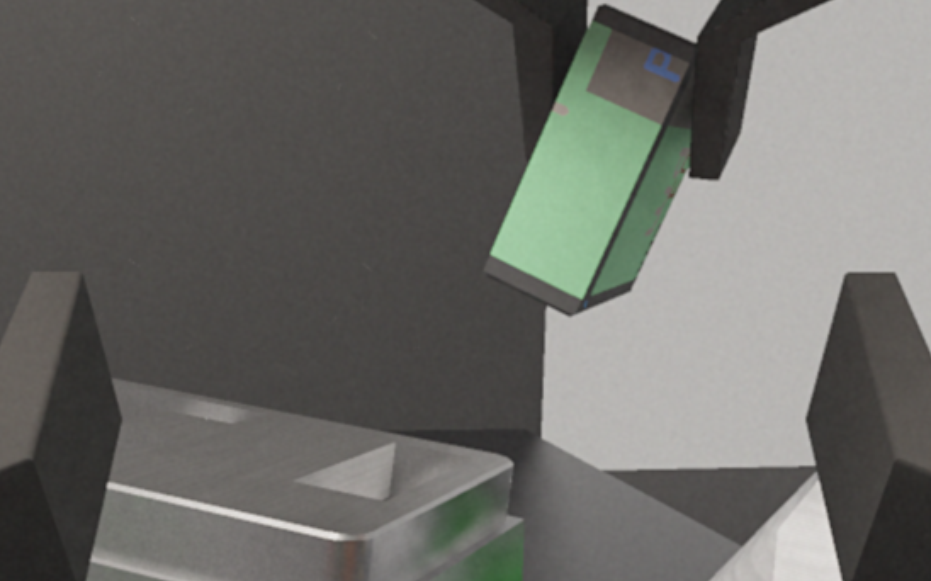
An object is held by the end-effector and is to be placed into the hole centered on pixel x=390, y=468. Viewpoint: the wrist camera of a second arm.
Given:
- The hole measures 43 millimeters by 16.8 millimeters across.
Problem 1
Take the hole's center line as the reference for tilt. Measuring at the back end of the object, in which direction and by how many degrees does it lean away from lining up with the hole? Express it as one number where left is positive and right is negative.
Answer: -16°

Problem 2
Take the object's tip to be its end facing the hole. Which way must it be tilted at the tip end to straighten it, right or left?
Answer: right

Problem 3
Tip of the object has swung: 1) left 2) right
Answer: 1

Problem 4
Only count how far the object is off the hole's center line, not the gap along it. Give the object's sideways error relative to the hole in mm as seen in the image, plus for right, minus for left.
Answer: +25.4 mm

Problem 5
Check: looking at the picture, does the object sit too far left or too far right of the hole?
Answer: Too far right

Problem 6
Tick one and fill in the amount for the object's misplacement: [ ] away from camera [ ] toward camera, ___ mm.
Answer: Toward camera, 4.3 mm

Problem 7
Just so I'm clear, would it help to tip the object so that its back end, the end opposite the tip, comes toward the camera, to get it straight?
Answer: No
